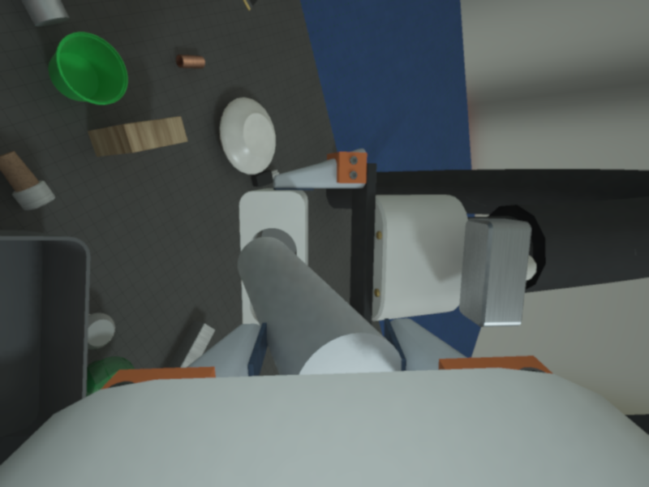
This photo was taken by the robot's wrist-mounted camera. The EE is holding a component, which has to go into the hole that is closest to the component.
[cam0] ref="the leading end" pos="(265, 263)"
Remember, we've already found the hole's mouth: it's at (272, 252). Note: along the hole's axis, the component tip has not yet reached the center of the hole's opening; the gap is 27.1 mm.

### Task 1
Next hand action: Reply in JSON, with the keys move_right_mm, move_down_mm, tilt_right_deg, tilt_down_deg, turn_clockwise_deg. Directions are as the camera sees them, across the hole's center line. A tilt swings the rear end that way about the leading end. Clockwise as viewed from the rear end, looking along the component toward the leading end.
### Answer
{"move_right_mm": 0.0, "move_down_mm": 0.0, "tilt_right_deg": -18, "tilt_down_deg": -3, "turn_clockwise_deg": 0}
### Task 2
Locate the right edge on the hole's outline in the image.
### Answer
(296, 252)
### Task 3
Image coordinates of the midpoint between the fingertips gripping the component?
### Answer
(325, 330)
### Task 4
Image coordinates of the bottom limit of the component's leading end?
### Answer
(265, 289)
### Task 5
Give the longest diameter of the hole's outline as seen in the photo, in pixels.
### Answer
49 px
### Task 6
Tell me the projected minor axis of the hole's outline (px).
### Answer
47 px
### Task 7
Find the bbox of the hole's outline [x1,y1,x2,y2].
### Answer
[248, 228, 296, 275]
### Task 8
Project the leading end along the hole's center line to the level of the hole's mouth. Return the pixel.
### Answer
(272, 252)
